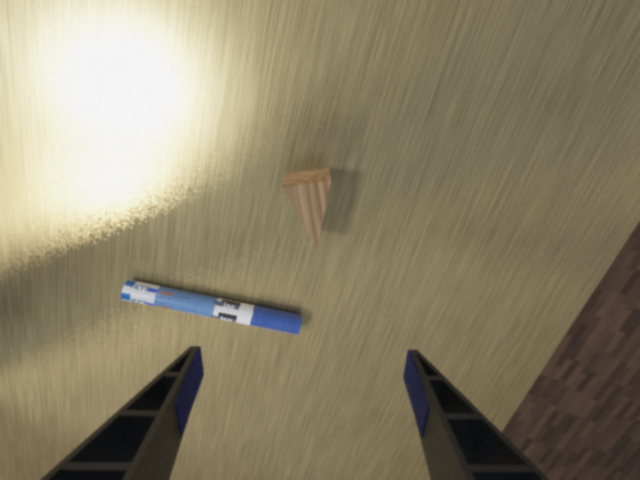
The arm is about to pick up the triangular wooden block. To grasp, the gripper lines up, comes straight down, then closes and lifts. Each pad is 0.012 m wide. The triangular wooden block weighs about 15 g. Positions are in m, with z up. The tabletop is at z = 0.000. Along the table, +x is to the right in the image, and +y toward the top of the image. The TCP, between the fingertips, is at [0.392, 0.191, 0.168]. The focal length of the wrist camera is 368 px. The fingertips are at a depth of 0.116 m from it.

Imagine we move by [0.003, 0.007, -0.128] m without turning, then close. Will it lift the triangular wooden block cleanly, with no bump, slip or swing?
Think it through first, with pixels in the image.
Open fingertips: [261, 206] and [363, 209]
Their height above the table: 0.039 m
Way in: clear.
Between the pads: nothing. They close 0.004 m short of it.
Answer: No
